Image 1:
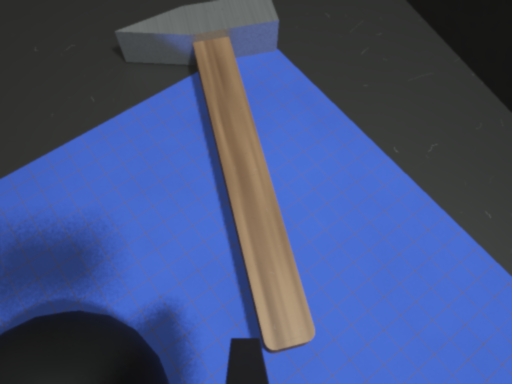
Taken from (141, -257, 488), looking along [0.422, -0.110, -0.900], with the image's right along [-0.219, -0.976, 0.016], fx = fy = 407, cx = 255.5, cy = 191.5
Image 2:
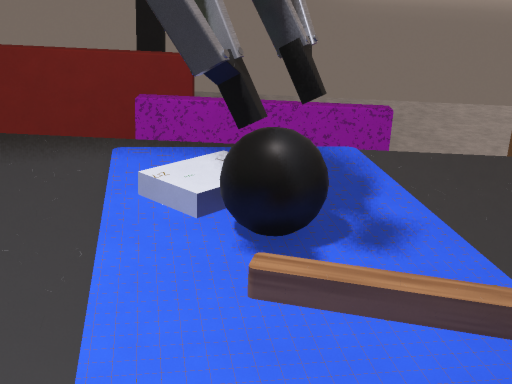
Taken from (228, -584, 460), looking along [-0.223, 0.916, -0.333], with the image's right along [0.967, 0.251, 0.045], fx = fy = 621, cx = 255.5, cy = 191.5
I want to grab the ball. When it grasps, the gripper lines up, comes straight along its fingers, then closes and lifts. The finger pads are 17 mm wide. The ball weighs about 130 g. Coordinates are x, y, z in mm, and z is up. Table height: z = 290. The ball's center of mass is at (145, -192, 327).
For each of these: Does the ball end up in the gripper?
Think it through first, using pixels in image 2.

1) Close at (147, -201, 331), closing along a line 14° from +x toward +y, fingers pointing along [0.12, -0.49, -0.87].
Open fingertips: (213, 176) and (335, 182)
Their height above the table: 41 mm
Way in: clear.
The fingers overlap it by 37 mm from their tips.
Width at the pads: 73 mm
Once gripped, the pads press on it head-on.
Weight: about 130 g
Center of mass: (274, 181)
The pads can hold that.
Answer: Yes
